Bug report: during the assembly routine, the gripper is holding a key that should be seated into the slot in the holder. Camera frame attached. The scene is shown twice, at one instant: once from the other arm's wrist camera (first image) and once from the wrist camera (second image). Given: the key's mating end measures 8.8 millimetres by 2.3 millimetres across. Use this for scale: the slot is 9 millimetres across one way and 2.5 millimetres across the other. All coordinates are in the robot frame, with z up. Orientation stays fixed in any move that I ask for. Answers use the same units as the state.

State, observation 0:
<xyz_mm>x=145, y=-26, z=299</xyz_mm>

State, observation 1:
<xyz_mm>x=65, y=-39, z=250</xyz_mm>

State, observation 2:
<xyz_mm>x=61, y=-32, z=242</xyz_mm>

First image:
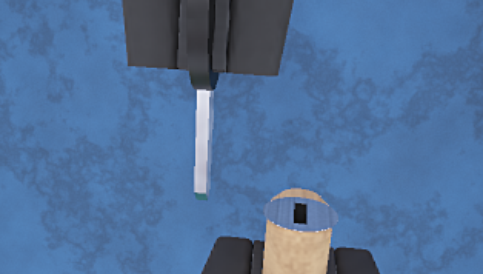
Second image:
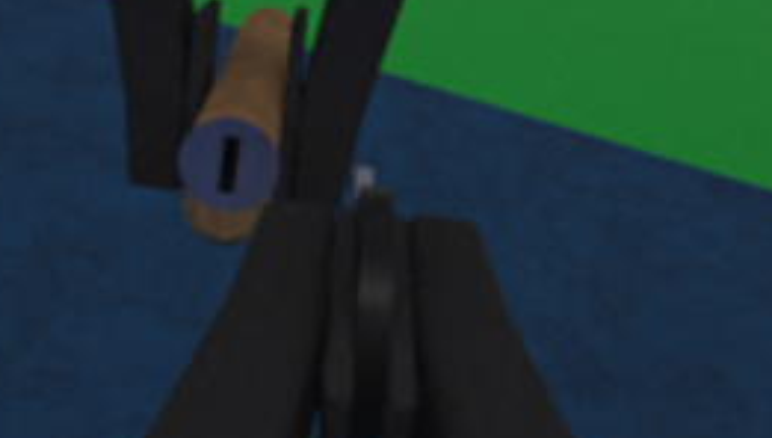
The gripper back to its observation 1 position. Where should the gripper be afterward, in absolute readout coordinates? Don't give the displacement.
x=65, y=-39, z=250

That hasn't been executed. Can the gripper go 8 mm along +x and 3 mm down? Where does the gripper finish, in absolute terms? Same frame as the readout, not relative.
x=69, y=-32, z=239
